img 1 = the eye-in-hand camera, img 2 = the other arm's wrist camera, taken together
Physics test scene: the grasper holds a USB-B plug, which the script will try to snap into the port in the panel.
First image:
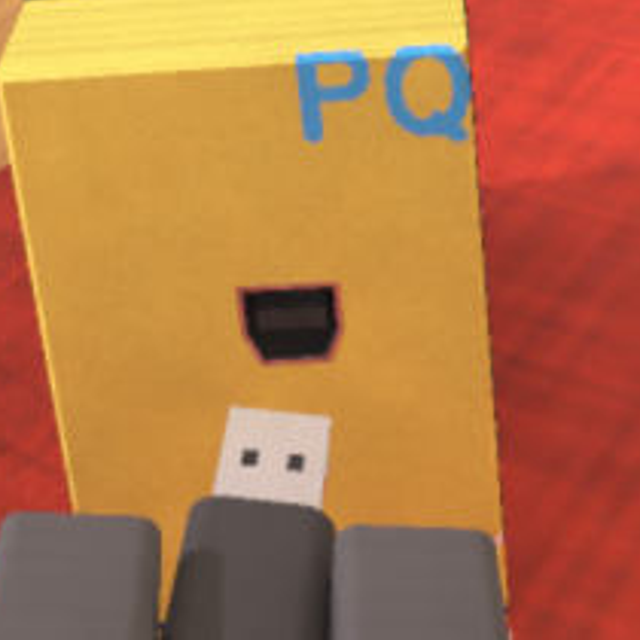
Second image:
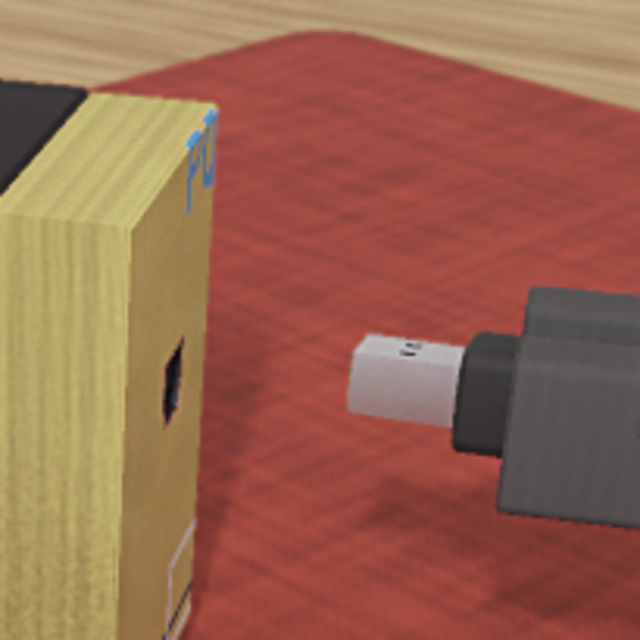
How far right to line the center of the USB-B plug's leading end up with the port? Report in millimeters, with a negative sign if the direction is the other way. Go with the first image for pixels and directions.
0.3

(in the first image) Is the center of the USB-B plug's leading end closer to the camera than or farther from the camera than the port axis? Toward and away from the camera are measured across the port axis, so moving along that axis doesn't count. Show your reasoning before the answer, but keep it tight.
The first image: tip at (279, 446), port at (291, 324)
The second image: tip at (356, 374), port at (172, 384)
Let g be the gap along the axis, d the offset away from the first image's camera, and s the offset to the right in the first image
s ≈ -0.3 mm
In the first image it looks 9.4 mm out along the axis: 0.6 g + 0.8 d = 9.4
In the second image it looks 20.2 mm out along the axis: 0.98 g + 0.05 d + 0.19 s = 20.2
Solving: g = 20.9 mm, d = -3.9 mm
Answer: closer

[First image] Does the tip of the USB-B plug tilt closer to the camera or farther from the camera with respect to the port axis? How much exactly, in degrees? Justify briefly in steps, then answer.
Tip at (279, 446)
10 mm back along its center line: (264, 540)
If it were straight, that would be at (272, 540)
The difference has a component of 0.9 px farther from the camera
At about 10.57 px/mm, that's 0.9 / 10.57 = 0.1 mm
Its rear end leans asin(0.1 / 10) = 1° that way, so its tip points closer to the camera
Answer: closer, 1 degree

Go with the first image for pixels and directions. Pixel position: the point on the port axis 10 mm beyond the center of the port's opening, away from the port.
(286, 396)

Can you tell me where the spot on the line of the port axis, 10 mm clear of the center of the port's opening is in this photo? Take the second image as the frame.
(257, 395)

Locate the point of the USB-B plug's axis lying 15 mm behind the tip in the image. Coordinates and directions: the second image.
(490, 393)

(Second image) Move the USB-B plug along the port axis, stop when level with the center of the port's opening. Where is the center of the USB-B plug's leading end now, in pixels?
(174, 351)

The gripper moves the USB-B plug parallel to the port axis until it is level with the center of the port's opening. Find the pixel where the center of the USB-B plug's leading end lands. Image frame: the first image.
(291, 288)

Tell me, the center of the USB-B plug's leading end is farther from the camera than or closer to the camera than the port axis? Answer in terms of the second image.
closer

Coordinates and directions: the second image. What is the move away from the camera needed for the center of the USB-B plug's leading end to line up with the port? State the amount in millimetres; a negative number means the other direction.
1.3
